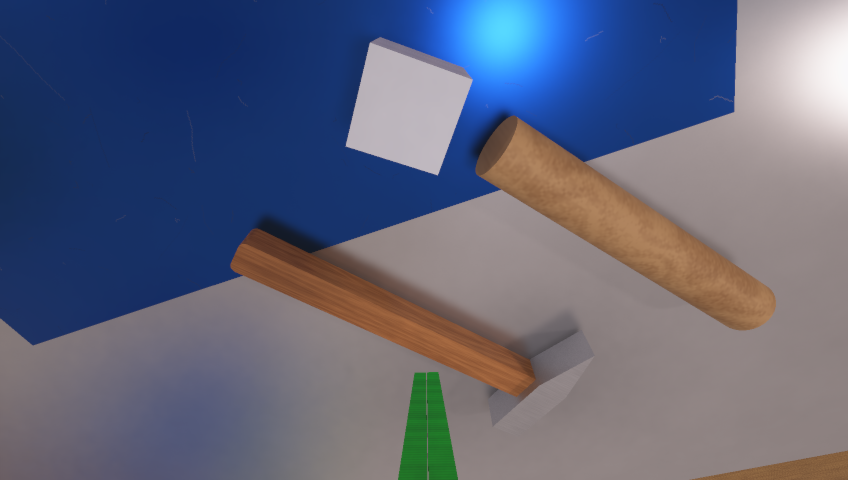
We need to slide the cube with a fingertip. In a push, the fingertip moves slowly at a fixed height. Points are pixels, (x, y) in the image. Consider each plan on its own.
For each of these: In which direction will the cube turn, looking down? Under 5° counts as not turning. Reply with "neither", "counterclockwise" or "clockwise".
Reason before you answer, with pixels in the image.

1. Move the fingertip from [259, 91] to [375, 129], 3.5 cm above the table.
Center of mass: [408, 104]
Looking along the push, its line passes 1.3 cm right of the center of mass.
Pushing on the right turns it counterclockwise.
Answer: counterclockwise

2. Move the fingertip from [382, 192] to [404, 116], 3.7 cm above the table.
Center of mass: [408, 104]
The line of the push goes through the center of mass.
That leaves almost no lever to turn it.
Answer: neither
